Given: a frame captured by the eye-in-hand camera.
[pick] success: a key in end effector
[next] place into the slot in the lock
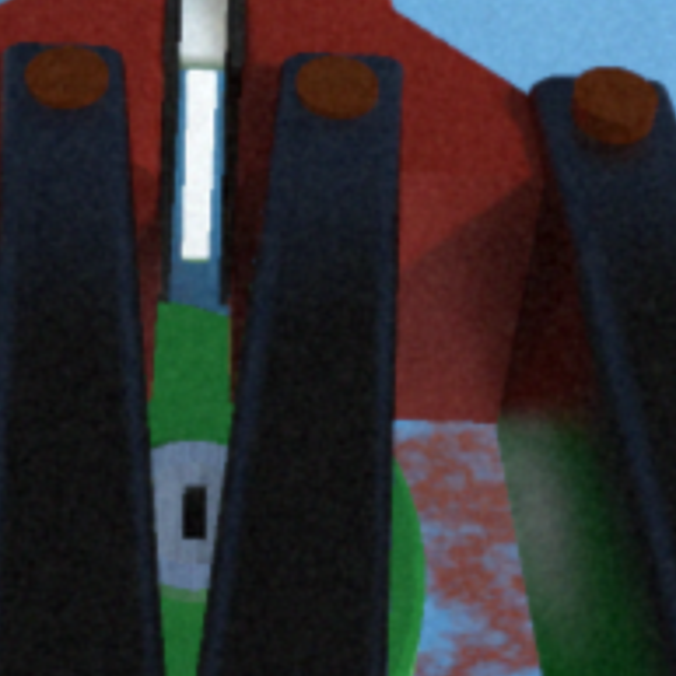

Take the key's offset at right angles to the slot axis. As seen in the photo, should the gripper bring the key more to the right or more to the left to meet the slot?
It should bring it more to the right.

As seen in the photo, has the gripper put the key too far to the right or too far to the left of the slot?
It has put it too far to the left.

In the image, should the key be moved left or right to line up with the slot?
Right

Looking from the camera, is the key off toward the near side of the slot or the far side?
Near side

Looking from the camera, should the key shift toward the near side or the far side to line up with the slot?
Far side
